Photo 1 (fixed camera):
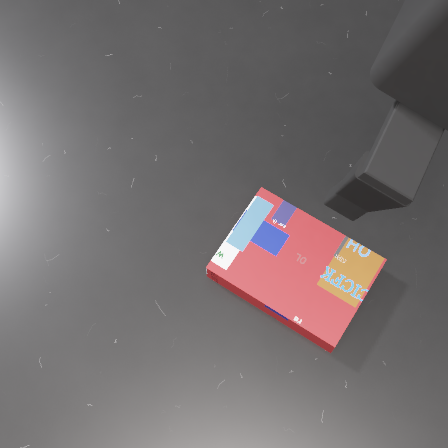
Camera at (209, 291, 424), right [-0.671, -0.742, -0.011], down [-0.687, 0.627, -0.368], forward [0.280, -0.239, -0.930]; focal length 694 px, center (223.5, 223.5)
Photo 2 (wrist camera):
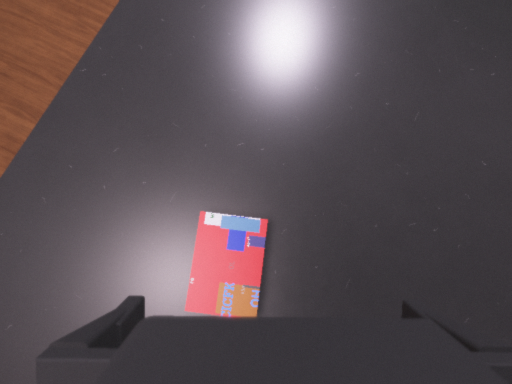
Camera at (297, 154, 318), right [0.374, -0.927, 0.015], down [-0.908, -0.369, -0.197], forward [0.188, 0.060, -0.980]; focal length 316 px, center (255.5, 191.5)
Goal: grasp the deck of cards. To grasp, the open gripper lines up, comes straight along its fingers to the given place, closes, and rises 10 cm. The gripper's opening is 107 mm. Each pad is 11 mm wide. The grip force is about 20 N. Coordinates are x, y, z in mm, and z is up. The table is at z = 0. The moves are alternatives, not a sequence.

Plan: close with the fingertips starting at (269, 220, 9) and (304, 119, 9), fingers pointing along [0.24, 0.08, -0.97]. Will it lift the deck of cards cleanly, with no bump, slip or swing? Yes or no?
Yes

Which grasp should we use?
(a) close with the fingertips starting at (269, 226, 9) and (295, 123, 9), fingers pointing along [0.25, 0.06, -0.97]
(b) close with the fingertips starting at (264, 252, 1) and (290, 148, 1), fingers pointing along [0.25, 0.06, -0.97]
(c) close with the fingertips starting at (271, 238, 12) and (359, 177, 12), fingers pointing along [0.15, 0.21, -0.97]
(a)

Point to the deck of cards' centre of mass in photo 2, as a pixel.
(228, 263)

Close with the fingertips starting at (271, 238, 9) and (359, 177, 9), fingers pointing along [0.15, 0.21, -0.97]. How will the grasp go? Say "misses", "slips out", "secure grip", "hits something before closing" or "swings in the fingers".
slips out

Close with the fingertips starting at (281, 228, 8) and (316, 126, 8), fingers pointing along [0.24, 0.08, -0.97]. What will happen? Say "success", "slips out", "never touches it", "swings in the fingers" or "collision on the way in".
success

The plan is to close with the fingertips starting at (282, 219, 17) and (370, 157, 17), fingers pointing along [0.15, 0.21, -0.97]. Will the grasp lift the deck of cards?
No

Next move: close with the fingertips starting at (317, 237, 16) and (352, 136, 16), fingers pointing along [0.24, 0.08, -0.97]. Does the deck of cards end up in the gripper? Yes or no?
No

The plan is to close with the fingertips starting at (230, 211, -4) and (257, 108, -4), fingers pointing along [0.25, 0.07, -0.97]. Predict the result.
A finger hits the table on the way in.
